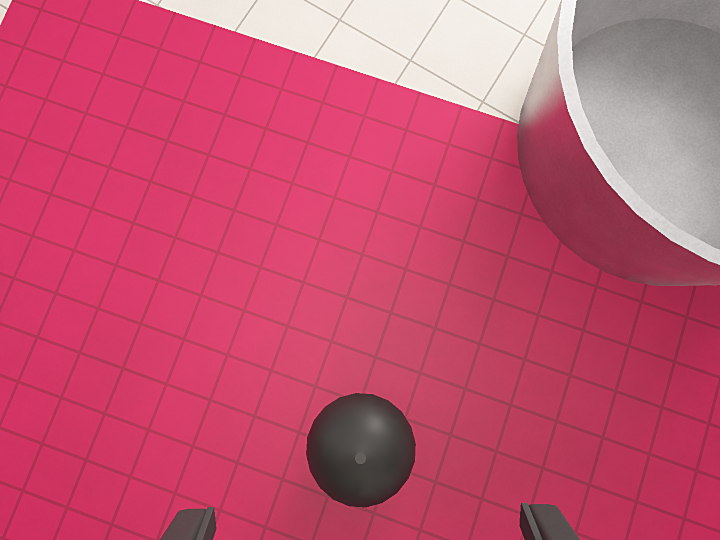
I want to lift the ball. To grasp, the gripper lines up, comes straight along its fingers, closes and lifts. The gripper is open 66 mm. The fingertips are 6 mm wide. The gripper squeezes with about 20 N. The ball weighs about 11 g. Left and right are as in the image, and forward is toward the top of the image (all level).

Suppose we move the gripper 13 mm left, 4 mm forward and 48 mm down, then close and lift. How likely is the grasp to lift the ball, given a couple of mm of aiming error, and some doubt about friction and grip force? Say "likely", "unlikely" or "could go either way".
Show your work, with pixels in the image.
Open fingertips: [213, 459] and [432, 456]
Their height above the table: 19 mm
Way in: clear.
The fingers overlap it by 14 mm from their tips.
Width at the pads: 31 mm
Once gripped, the pads press on it about 15° from head-on.
Weight: about 11 g
Center of mass: [360, 448]
The pads can hold that.
Answer: likely

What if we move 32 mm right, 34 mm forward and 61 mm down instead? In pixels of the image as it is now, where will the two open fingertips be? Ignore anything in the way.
[363, 356] and [563, 353]

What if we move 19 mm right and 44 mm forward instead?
[307, 316] and [597, 312]
